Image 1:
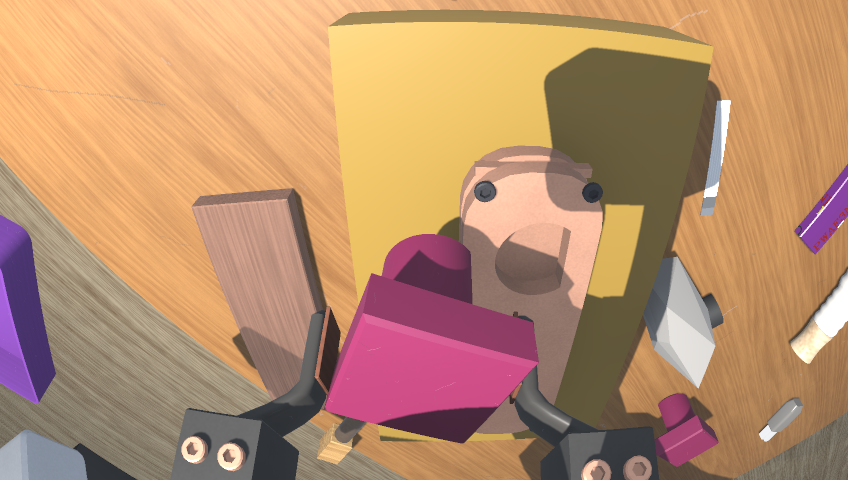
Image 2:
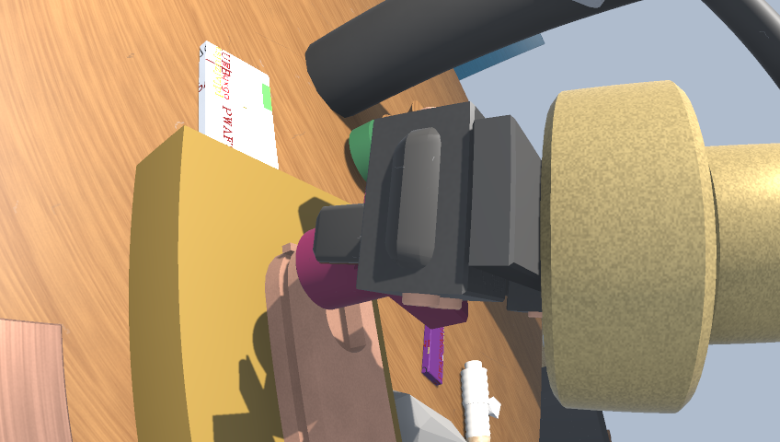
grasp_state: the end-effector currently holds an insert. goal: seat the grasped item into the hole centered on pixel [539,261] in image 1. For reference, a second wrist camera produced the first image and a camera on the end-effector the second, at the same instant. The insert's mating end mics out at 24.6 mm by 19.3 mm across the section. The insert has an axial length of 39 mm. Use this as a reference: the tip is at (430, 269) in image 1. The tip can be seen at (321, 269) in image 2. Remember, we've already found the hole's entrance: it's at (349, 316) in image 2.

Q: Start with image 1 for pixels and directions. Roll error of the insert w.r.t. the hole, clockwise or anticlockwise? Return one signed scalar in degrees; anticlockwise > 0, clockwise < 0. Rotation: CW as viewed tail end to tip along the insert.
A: -22
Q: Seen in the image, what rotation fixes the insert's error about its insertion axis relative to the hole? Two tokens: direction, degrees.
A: anticlockwise 22
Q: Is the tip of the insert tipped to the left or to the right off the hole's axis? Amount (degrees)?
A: 3 degrees right
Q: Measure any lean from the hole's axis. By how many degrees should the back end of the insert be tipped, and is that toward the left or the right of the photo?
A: 3°, toward the right.
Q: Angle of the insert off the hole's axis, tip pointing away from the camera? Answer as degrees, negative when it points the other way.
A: -2
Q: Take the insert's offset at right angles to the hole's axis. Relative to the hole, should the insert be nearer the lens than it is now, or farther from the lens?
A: Farther
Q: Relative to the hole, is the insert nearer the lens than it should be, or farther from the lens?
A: Nearer
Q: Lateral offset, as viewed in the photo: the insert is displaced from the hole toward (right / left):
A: Left
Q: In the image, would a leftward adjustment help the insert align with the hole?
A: No
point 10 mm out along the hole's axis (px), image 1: (545, 281)
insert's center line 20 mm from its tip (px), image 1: (426, 324)
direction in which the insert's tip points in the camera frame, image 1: [0.05, -0.60, 0.80]
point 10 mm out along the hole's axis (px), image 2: (371, 310)
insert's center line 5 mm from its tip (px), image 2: (334, 265)
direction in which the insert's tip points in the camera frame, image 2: [-0.84, 0.29, 0.46]
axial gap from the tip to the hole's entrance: 15.2 mm
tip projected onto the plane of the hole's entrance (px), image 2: (285, 282)
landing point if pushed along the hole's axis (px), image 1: (430, 236)
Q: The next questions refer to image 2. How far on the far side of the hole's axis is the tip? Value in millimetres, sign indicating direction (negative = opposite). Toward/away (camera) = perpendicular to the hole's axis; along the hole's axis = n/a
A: -29.6
